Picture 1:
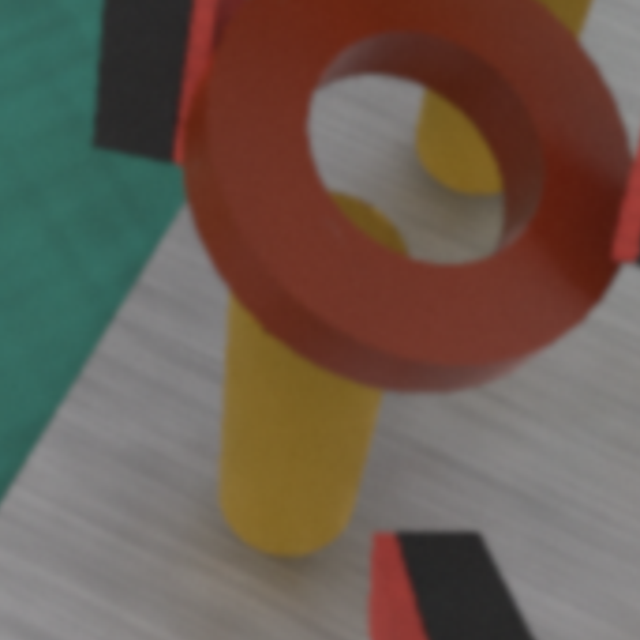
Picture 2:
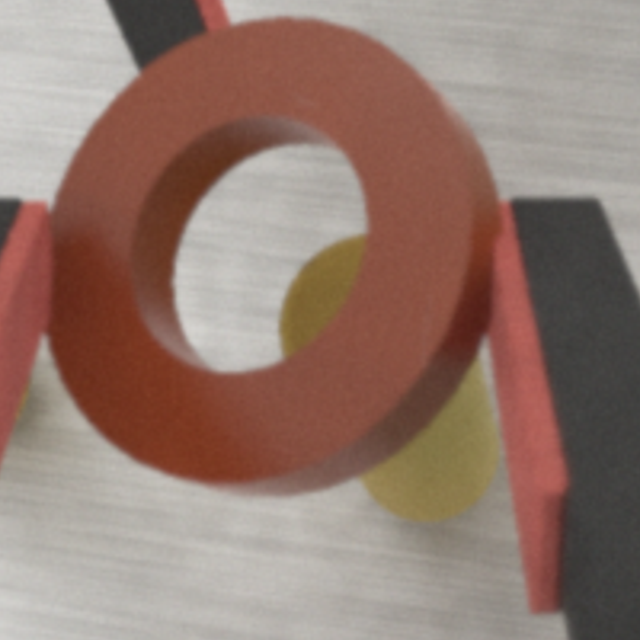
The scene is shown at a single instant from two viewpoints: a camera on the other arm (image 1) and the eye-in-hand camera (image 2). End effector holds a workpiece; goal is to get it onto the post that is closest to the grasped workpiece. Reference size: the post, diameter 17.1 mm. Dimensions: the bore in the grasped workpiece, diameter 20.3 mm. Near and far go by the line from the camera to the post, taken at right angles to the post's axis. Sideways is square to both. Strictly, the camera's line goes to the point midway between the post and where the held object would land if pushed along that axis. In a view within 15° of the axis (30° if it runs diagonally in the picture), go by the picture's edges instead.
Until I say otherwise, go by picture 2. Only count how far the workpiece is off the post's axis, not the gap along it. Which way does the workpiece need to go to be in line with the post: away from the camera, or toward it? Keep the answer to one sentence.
It needs to go toward the camera.

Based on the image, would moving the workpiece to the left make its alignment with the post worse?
Yes

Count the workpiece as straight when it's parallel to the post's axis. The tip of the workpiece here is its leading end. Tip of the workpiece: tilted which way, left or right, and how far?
15.6° to the right
